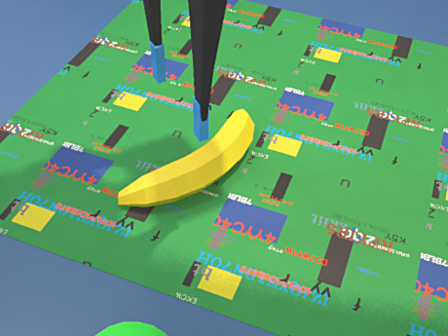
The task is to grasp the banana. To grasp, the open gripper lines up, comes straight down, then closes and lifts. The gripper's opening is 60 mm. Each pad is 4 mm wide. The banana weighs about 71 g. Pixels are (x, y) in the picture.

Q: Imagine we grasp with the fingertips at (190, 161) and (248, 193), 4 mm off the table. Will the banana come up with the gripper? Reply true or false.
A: true
